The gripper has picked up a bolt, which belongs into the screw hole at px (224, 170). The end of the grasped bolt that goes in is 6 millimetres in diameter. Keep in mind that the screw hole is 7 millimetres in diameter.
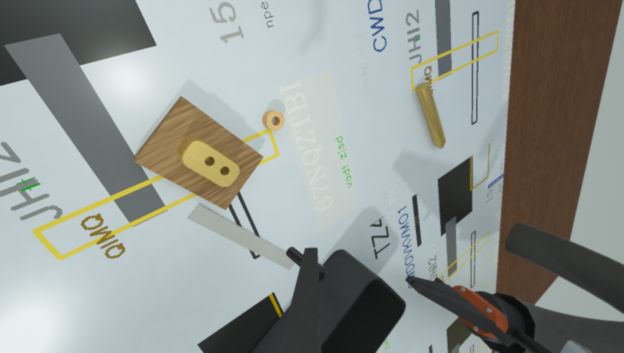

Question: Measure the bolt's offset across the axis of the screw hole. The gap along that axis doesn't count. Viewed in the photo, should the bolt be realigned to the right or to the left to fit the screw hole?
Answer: Left
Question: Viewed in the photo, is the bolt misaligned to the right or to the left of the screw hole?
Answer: Right
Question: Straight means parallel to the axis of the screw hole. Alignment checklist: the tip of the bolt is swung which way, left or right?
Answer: left
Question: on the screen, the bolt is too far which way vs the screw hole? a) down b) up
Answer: a
